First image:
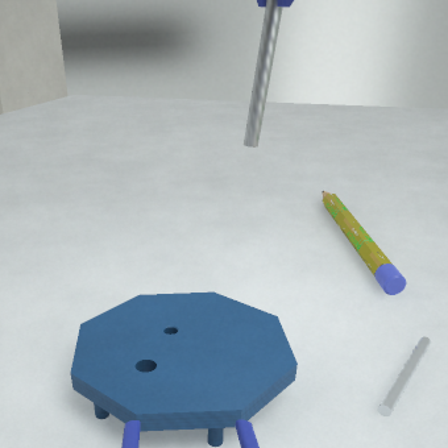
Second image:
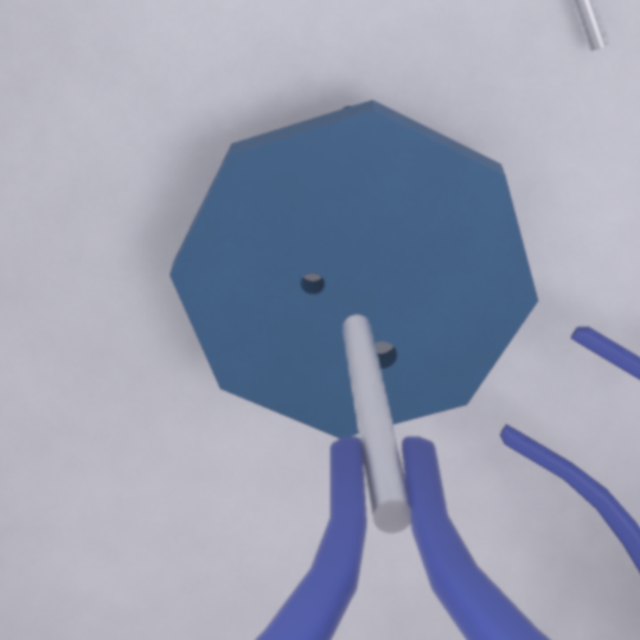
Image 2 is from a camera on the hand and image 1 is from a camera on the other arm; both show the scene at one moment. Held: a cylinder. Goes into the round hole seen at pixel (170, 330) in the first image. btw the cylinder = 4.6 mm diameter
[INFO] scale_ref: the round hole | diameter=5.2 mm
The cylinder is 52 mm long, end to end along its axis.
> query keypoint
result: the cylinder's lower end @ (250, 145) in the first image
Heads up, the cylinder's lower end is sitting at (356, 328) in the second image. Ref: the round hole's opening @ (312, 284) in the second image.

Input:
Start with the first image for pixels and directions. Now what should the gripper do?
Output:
Tilt the cylinder's back end 6 deg left, pivoting on its leading end. Shift the cylinder 26 mm left and 7 mm to the near side. Then slide it straight in.
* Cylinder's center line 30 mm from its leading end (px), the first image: (270, 30)
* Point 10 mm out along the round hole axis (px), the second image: (312, 306)
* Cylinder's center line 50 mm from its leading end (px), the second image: (390, 506)
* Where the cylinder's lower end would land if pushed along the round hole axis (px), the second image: (349, 176)
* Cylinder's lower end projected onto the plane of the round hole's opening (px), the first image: (239, 320)
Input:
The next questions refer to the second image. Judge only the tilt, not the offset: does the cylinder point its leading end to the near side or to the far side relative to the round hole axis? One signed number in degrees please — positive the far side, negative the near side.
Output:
6
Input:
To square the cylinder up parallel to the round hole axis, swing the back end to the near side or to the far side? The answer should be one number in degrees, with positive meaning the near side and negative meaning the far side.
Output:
-6
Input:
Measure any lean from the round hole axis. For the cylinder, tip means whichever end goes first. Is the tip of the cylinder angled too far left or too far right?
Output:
Too far left
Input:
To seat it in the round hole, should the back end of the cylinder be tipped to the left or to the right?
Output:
left
